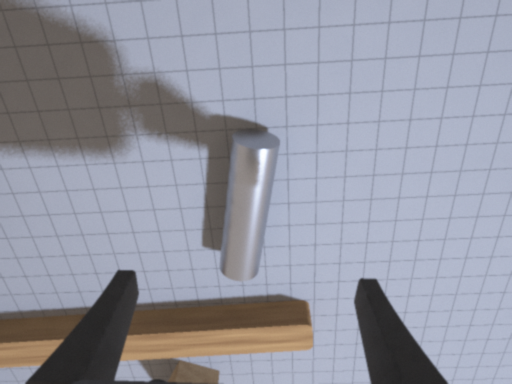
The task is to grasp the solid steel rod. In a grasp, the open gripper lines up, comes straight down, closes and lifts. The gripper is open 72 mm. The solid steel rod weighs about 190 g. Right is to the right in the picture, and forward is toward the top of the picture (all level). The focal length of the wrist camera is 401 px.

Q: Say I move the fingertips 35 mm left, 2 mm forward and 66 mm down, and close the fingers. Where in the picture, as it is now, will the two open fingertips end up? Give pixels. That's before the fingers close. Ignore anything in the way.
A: [98, 176] and [252, 182]

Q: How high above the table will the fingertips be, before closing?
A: 4 mm

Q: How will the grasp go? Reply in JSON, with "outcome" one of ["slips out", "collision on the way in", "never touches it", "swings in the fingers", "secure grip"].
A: {"outcome": "collision on the way in"}
